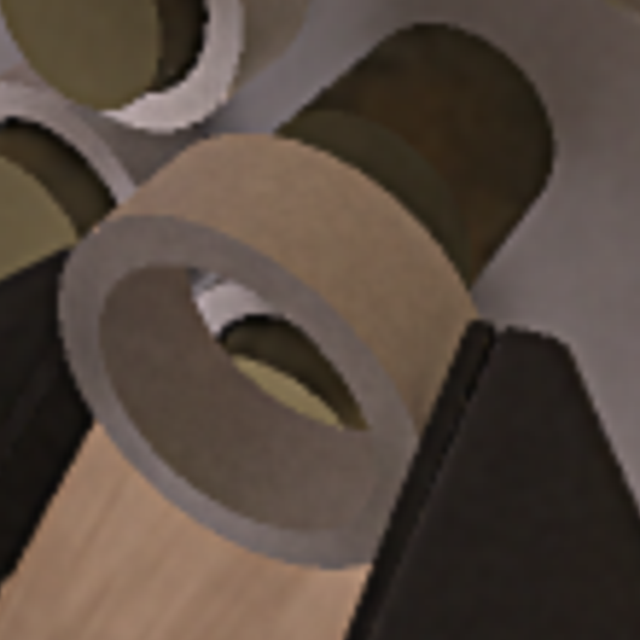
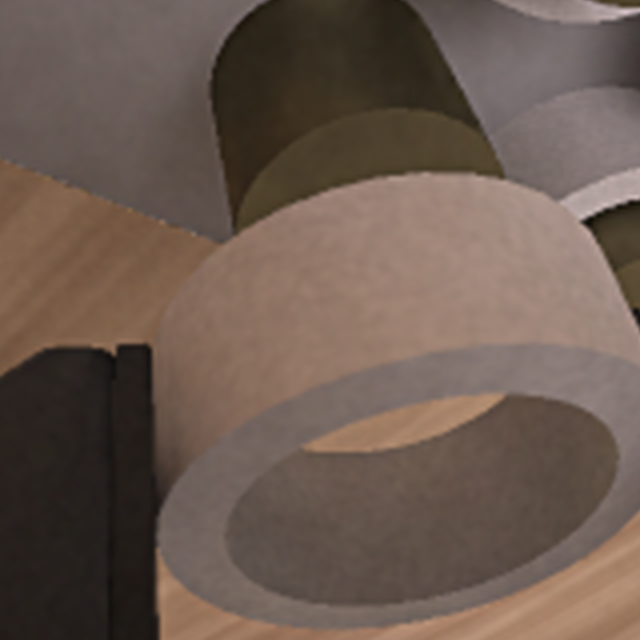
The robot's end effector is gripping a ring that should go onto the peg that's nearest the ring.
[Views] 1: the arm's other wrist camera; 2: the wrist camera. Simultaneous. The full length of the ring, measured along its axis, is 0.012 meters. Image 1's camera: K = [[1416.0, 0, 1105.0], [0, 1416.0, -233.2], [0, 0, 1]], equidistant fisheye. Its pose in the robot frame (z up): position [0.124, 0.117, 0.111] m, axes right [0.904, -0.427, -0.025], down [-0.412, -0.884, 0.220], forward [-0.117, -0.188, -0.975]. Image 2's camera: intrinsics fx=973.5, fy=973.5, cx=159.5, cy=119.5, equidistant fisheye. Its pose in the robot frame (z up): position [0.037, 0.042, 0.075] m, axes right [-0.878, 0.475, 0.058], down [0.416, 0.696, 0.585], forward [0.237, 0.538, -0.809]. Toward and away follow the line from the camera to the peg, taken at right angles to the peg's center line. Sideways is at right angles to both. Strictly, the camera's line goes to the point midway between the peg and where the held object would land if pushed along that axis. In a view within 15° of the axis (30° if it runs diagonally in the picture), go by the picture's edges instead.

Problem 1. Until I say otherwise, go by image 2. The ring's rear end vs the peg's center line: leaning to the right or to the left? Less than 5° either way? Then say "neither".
neither
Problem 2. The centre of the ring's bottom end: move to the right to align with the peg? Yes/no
Yes
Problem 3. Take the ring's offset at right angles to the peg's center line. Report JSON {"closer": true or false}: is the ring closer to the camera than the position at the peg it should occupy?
{"closer": true}
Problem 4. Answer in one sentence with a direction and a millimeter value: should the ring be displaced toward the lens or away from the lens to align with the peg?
It should be displaced 0.9 mm away from the lens.
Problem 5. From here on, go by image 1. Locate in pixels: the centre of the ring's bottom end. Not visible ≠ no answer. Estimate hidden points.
[309, 310]
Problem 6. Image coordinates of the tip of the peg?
[361, 223]
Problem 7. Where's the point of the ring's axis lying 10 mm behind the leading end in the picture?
[246, 386]
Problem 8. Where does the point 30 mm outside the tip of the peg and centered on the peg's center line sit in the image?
[163, 440]
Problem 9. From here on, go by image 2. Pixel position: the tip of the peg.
[374, 223]
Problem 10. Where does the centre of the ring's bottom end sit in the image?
[387, 351]
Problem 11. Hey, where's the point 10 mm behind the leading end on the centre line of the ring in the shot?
[418, 483]
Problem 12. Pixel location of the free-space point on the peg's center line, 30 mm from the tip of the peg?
[489, 596]
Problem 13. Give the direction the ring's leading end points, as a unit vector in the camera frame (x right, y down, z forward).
[-0.03, -0.59, 0.81]
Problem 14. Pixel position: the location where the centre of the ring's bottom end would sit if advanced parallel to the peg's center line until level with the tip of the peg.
[348, 222]
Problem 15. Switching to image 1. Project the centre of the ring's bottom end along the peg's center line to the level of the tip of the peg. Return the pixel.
[382, 229]
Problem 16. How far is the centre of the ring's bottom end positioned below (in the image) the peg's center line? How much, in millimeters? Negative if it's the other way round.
+1.5
